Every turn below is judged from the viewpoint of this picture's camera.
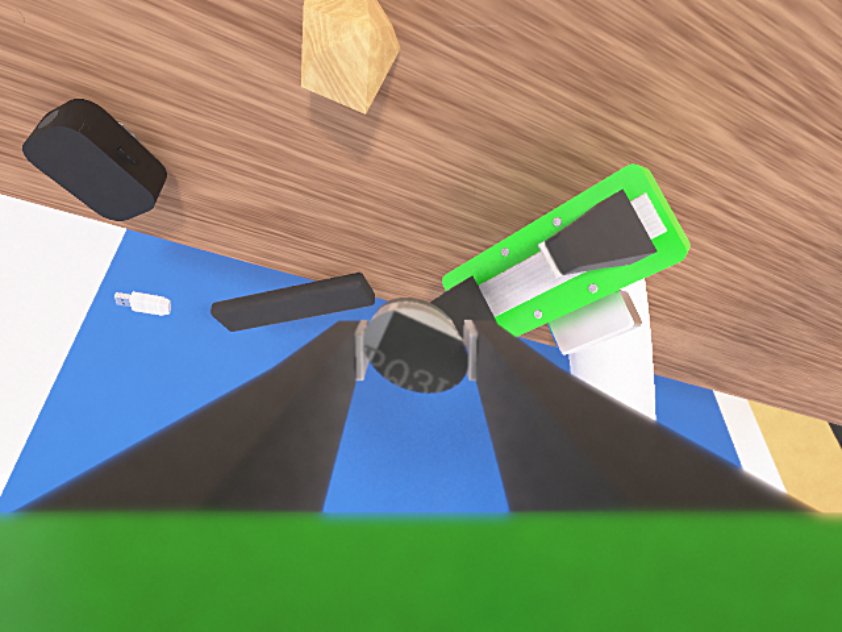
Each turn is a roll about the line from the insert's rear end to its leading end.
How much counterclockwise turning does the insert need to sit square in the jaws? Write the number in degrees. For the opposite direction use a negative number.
24
